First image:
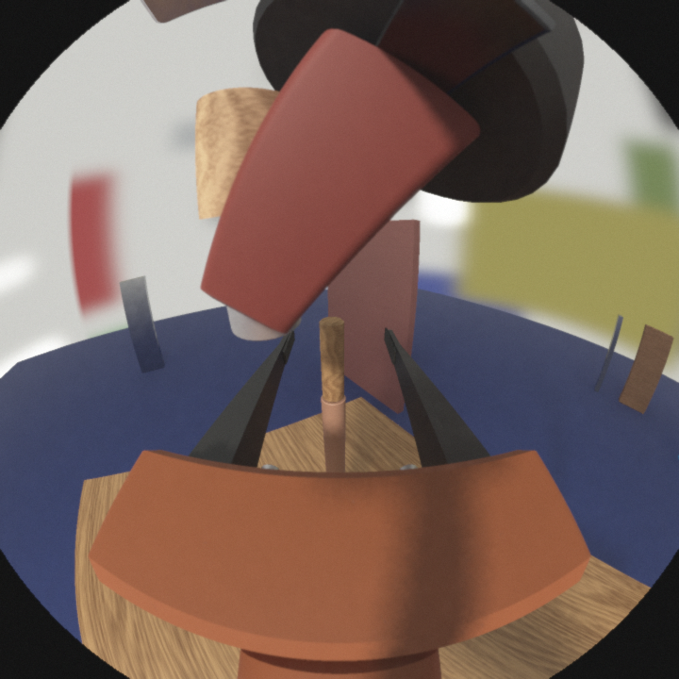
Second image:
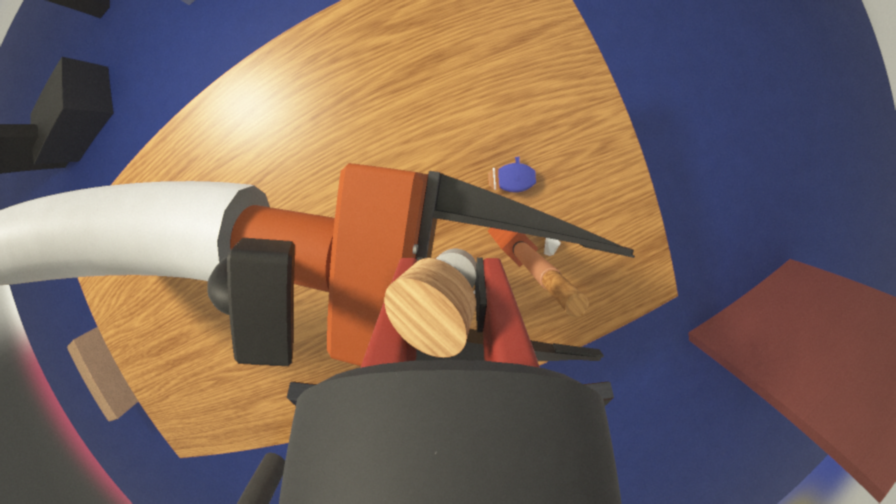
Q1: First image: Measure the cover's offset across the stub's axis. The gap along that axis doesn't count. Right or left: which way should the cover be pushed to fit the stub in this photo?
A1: It should be pushed to the right.
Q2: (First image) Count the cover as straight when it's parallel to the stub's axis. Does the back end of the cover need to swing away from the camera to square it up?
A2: Yes
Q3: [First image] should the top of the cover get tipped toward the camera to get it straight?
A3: no
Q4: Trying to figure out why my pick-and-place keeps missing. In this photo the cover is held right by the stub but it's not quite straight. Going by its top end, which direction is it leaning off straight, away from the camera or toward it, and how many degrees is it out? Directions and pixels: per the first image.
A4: Toward the camera, 10°
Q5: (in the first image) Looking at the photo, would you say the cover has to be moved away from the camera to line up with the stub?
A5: Yes
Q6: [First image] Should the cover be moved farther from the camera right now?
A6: Yes
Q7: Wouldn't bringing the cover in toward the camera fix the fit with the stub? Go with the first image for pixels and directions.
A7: No
